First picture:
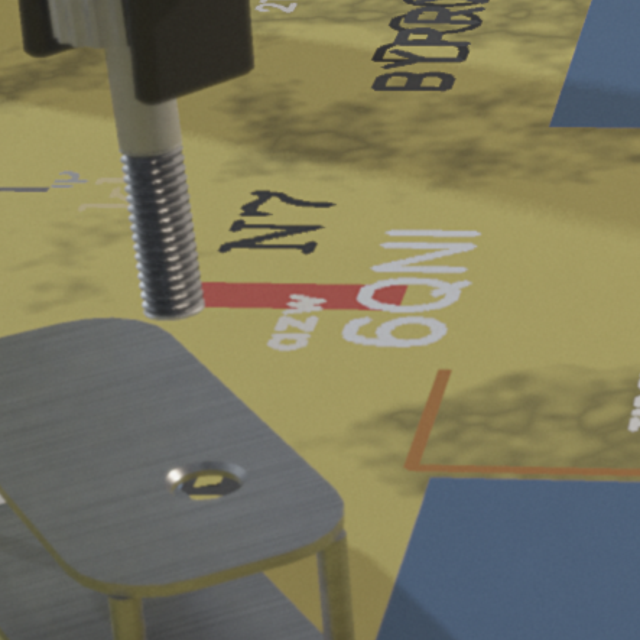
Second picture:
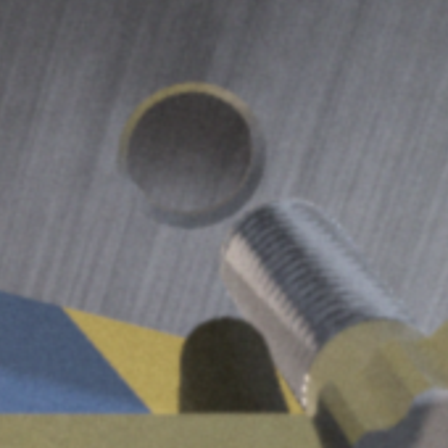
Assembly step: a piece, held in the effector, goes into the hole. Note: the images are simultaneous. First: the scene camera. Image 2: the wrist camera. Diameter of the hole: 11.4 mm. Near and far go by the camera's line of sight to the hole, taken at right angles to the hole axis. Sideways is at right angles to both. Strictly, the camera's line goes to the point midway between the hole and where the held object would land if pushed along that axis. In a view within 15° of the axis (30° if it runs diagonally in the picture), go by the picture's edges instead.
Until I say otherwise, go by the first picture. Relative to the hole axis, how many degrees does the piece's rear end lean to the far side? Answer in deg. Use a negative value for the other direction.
5
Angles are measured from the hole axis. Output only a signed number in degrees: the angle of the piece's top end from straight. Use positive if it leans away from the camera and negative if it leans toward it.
5
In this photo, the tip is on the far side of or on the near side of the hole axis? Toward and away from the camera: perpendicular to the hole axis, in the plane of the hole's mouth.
Far side
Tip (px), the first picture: (174, 310)
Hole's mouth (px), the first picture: (206, 480)
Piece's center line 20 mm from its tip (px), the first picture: (157, 190)
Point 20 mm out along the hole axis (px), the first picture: (194, 368)
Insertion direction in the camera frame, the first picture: [0.02, 0.89, 0.46]
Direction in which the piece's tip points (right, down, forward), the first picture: [0.07, 0.92, 0.39]
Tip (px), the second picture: (281, 255)
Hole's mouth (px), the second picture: (191, 156)
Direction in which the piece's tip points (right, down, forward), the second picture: [-0.13, -0.37, 0.92]
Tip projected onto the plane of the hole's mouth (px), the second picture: (235, 157)
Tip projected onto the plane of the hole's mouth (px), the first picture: (191, 472)
